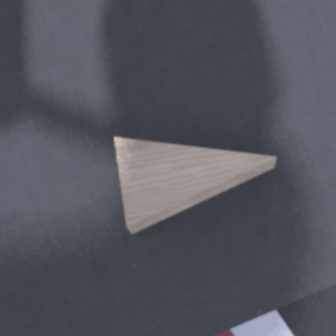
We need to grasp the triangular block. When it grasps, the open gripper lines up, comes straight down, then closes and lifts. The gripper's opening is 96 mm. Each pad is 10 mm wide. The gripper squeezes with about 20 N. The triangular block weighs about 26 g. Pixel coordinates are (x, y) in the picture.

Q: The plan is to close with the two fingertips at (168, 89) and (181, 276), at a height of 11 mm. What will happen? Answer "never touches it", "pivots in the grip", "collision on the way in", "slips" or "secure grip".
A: secure grip
